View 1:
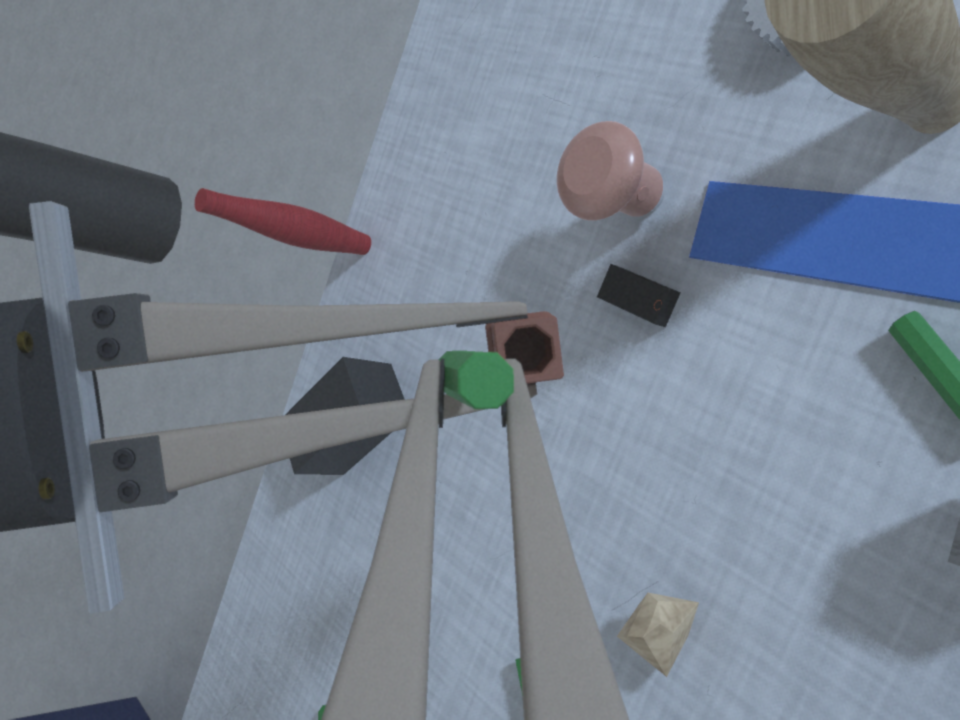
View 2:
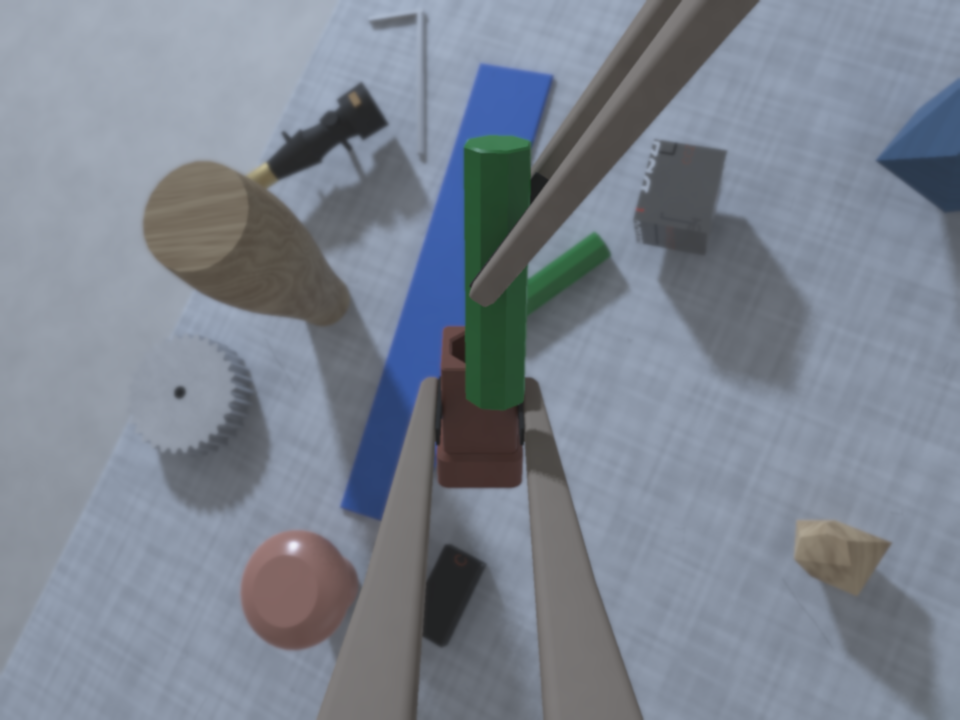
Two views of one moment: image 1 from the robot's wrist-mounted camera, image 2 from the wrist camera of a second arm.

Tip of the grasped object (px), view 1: (455, 372)
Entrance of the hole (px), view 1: (528, 351)
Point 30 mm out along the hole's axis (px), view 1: (538, 354)
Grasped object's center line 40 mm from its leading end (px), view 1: (480, 379)
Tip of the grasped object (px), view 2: (495, 396)
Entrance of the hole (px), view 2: (480, 346)
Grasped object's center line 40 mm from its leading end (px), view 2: (497, 186)
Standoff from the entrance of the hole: 1.4 mm
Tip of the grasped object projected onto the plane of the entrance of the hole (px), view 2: (495, 402)
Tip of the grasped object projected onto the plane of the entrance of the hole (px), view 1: (455, 372)
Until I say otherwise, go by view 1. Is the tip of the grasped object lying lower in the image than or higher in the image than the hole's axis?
Lower
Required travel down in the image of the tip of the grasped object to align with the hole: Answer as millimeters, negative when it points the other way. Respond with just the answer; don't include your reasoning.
-5.2
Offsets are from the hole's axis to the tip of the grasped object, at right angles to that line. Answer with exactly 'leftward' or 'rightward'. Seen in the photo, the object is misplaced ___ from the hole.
leftward
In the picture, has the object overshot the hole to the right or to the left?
It has overshot to the left.
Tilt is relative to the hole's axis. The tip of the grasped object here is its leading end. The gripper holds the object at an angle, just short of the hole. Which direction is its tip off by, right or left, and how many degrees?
Left, 8.0 degrees
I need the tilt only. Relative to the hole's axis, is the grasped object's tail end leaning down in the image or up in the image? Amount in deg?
Up, 1.0°
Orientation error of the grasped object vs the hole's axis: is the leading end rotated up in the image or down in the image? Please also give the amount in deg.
Down, 1.0°
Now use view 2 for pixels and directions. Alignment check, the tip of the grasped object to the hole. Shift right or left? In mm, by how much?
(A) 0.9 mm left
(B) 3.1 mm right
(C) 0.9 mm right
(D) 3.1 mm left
D
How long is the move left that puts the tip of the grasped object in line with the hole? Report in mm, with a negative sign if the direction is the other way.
3.1
